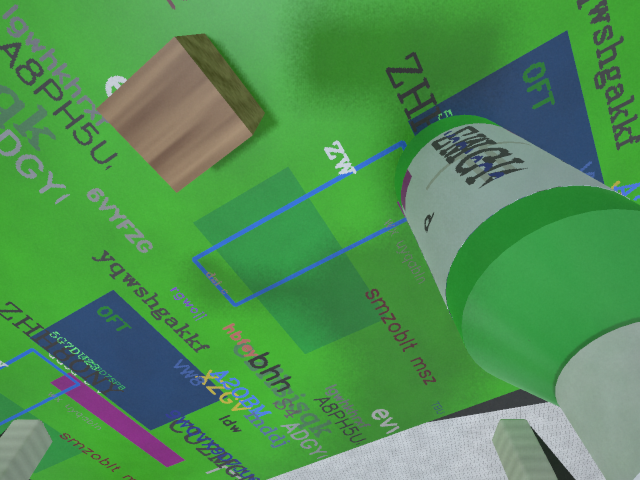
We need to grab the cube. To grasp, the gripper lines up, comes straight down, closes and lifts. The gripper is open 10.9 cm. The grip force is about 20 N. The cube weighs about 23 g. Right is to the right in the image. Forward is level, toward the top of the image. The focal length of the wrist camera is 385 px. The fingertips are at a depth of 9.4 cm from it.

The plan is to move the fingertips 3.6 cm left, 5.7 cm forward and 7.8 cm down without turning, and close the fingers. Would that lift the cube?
Yes

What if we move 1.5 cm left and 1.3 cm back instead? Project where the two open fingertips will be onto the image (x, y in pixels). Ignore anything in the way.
[9, 462] and [427, 461]

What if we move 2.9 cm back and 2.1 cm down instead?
[118, 427] and [449, 427]

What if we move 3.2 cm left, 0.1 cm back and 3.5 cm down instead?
[13, 333] and [351, 333]

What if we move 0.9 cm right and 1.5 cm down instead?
[113, 381] and [505, 381]

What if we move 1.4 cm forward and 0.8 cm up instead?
[1, 423] and [524, 422]

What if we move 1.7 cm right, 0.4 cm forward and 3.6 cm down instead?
[167, 318] and [505, 318]
